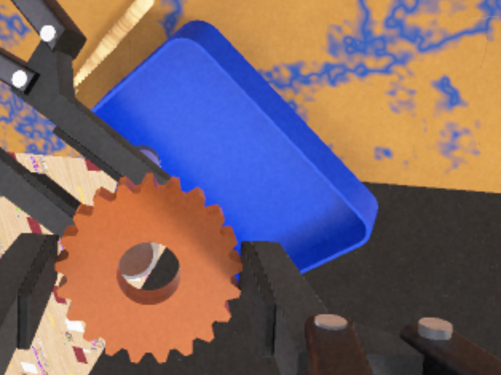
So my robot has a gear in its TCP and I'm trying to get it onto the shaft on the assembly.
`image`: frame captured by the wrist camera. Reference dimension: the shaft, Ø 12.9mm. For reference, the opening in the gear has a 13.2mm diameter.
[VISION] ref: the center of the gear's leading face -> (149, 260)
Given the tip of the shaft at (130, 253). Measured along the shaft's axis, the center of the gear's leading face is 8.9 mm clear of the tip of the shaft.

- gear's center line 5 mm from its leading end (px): (149, 268)
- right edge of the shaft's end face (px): (153, 255)
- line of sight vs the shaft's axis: 17°
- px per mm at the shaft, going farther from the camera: 4.3
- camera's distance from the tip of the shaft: 17.4 cm
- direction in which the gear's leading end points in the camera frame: [-0.01, -0.11, 0.99]
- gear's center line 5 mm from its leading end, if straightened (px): (149, 268)
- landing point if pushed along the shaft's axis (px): (149, 248)
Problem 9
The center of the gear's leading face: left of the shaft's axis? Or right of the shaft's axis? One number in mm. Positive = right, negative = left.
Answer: 4.3
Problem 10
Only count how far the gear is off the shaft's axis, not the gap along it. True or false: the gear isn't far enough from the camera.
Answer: True
